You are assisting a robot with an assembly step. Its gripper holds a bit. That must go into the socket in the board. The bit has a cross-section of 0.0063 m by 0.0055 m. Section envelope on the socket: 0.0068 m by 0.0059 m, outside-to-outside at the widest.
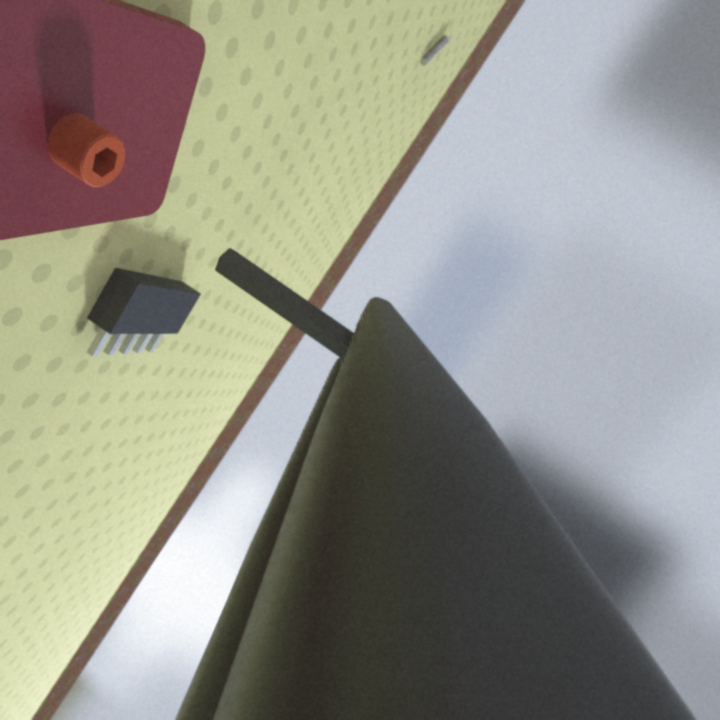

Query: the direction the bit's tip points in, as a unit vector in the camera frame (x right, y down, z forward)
[-0.82, -0.57, 0.05]

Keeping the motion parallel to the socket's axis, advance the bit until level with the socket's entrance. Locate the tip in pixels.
(96, 176)

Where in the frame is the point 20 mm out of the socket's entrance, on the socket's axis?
(183, 213)

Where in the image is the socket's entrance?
(105, 162)

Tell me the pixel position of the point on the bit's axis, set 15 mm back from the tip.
(284, 301)

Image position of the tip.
(224, 259)

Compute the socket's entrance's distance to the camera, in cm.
12.3 cm

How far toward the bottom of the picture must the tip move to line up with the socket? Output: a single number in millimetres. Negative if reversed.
-3.3

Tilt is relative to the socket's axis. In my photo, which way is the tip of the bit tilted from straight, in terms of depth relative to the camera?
Toward the camera

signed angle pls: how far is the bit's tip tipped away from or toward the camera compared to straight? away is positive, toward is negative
-2°
